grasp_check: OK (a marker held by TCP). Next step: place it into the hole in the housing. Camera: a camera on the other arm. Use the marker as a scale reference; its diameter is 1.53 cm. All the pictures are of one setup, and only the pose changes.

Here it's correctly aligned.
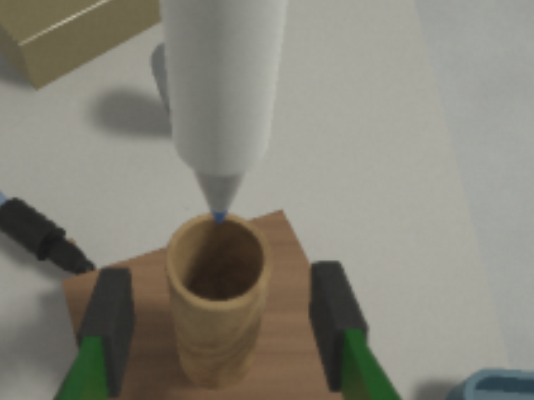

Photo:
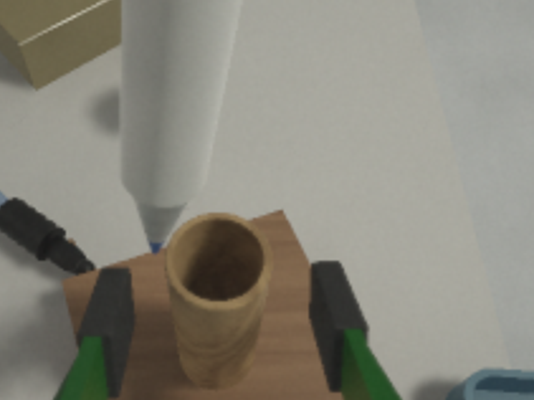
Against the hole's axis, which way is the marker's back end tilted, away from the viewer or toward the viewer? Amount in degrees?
Away, 4 degrees

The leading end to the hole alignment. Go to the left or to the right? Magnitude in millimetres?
Right, 13.7 mm

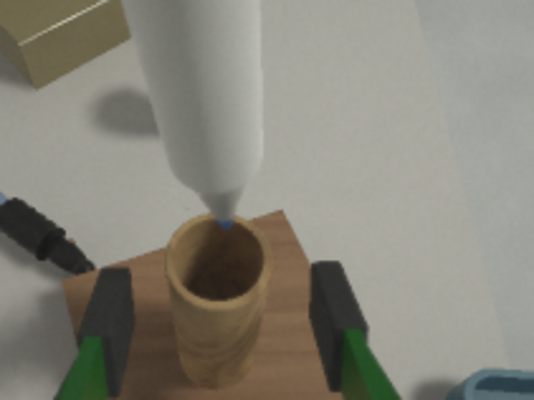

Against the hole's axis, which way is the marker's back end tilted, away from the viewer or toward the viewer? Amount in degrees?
Toward, 3 degrees

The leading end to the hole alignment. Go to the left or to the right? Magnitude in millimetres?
Left, 1.5 mm

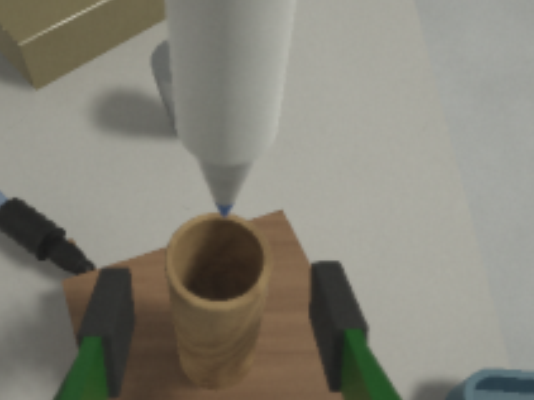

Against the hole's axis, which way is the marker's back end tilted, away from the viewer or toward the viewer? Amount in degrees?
0 degrees

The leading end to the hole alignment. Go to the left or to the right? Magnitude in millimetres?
Left, 1.0 mm
